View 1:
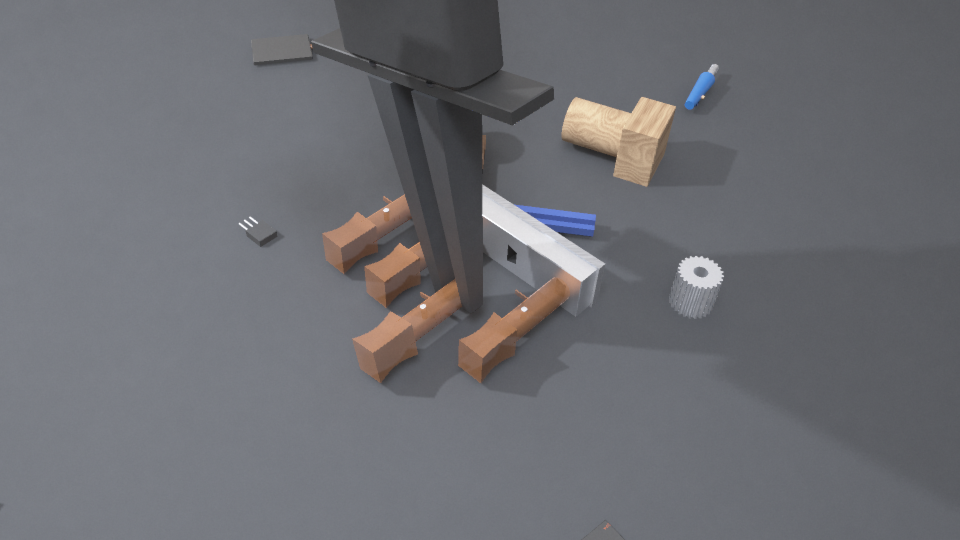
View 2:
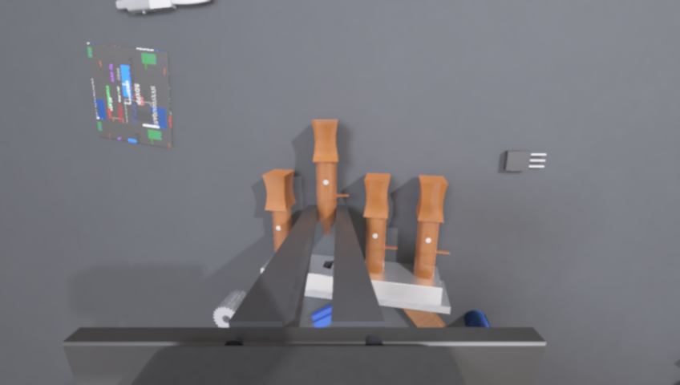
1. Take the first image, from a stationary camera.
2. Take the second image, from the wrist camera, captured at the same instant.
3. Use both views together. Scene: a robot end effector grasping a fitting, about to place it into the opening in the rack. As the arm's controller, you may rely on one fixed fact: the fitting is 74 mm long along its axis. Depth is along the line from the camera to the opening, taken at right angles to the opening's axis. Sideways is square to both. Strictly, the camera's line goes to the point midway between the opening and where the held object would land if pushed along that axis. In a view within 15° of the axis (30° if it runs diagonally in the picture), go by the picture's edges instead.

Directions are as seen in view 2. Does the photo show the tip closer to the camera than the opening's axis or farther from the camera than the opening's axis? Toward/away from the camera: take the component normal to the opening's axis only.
Closer
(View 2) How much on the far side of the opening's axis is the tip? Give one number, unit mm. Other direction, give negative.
-1.8
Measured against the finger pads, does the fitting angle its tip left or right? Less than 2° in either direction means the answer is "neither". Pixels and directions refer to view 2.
neither
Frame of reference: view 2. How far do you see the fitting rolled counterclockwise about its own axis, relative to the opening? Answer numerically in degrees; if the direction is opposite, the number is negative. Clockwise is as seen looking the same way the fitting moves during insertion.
11
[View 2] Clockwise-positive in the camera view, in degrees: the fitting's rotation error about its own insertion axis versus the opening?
-11°
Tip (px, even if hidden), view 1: (478, 277)
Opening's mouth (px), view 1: (511, 255)
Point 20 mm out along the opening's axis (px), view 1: (485, 275)
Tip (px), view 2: (327, 233)
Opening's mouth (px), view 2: (328, 264)
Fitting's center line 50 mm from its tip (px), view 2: (326, 159)
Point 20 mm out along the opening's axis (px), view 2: (327, 238)
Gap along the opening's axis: 25.1 mm
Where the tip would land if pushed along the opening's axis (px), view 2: (327, 265)
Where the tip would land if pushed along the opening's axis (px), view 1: (512, 252)
